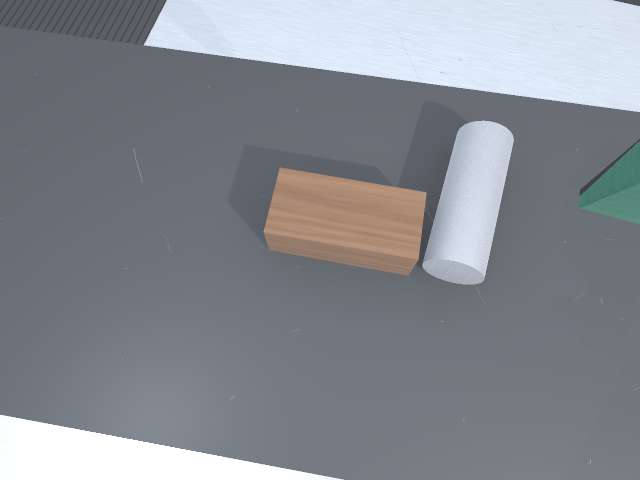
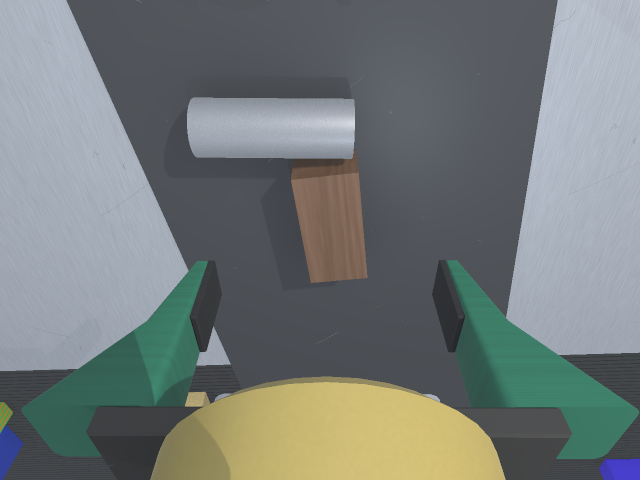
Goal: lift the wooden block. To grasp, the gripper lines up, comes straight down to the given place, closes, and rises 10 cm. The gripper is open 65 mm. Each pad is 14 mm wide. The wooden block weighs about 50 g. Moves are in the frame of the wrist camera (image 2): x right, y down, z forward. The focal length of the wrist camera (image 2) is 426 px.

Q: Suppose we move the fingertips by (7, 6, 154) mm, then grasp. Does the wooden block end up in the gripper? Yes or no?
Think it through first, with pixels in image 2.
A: Open fingertips: (284, 265) and (383, 265)
Their height above the table: 24 mm
Way in: clear.
The fingers overlap it by 4 mm from their tips.
Width at the pads: 38 mm
Once gripped, the pads press on it about 5° from head-on.
Weight: about 50 g
Center of mass: (332, 220), 30 mm horizontally from the middle of where it's gripped
The pads can hold that.
Answer: Yes

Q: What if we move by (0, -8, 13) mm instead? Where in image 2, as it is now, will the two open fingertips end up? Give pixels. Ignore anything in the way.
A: (228, 249) and (423, 248)

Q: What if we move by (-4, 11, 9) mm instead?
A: (212, 308) and (415, 308)

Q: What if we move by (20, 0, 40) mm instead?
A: (292, 268) and (457, 268)

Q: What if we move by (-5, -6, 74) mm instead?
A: (245, 251) and (382, 250)

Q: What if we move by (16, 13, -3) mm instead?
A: (271, 323) and (494, 323)

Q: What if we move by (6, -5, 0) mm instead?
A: (239, 260) and (456, 260)

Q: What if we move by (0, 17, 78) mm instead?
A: (257, 297) and (391, 297)
